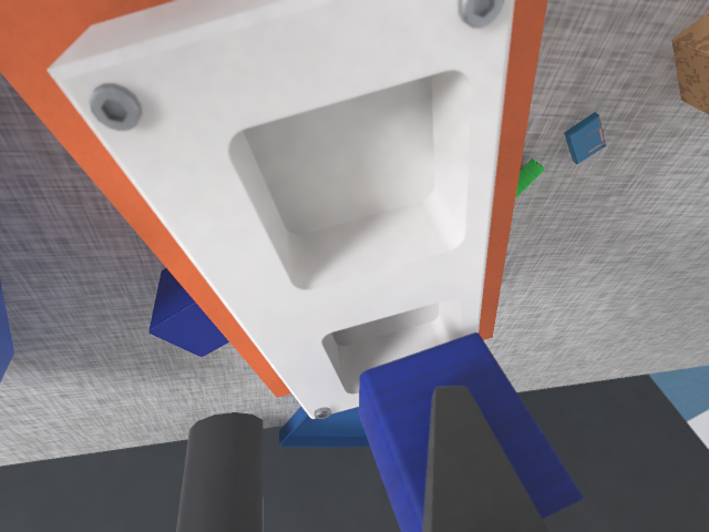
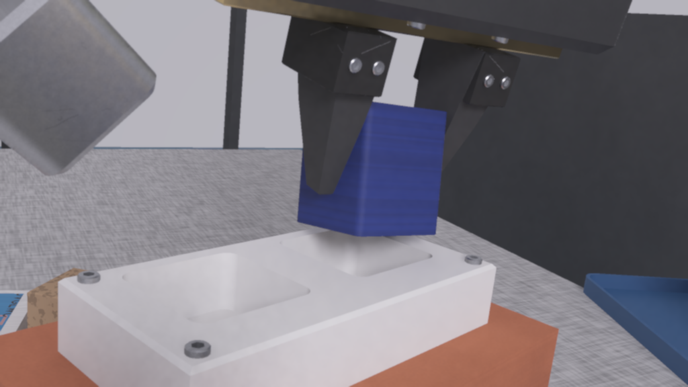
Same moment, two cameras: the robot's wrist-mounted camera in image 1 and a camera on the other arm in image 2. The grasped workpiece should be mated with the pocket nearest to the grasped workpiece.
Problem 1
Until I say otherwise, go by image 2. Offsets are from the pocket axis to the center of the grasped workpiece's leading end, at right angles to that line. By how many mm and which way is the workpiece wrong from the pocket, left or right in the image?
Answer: 2.2 mm right
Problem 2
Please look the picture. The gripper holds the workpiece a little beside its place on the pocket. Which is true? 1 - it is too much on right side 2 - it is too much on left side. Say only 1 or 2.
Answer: 1
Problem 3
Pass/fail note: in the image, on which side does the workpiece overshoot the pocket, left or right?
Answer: Right
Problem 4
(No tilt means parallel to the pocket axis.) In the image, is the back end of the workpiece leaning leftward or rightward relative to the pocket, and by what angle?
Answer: Leftward, 1.6°
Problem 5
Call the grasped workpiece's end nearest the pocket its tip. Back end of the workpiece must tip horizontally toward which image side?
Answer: Right
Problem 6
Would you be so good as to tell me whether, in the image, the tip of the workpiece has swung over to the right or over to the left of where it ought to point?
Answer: It has swung 1.6° over to the right.
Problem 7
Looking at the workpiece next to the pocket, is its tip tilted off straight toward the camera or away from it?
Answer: Its tip is tilted off toward the camera.
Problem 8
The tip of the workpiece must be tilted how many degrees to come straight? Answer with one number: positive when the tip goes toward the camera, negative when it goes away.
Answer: -9.9°
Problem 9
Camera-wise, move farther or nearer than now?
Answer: Nearer
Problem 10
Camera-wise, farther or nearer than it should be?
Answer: Farther
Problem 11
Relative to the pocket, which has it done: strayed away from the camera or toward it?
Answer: away
